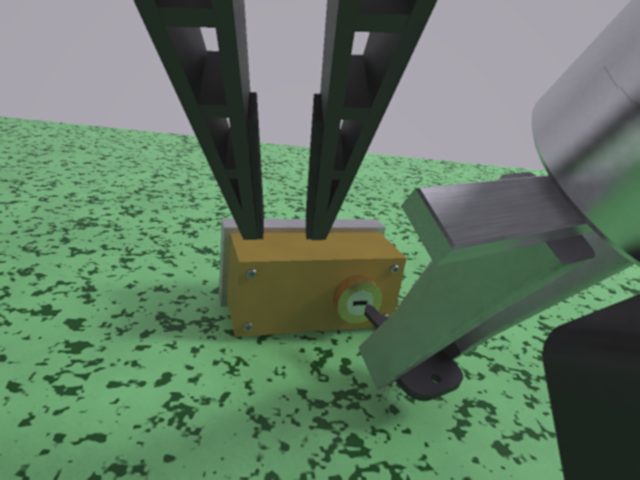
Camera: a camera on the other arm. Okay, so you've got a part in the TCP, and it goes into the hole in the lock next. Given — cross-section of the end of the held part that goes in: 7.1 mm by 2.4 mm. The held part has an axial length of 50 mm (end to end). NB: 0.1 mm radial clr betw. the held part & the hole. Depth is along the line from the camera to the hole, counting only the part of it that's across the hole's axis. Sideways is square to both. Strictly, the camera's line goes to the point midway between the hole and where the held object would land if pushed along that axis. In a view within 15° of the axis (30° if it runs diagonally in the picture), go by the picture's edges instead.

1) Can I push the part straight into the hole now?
Not yet. Tilt the part's rear end 5° left and 16° towards the camera, pivoting on its tip. Shift the part 1.6 mm left and 2.2 mm away from the camera. Then guide it straight in.
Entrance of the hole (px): (360, 303)
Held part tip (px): (367, 306)
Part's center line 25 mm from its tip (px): (401, 345)
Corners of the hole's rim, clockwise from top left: (353, 300), (367, 300), (366, 305), (352, 305)
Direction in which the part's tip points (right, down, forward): [-0.48, -0.52, 0.70]
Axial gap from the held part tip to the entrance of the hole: 7.6 mm
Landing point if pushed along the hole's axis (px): (360, 298)
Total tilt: 17°
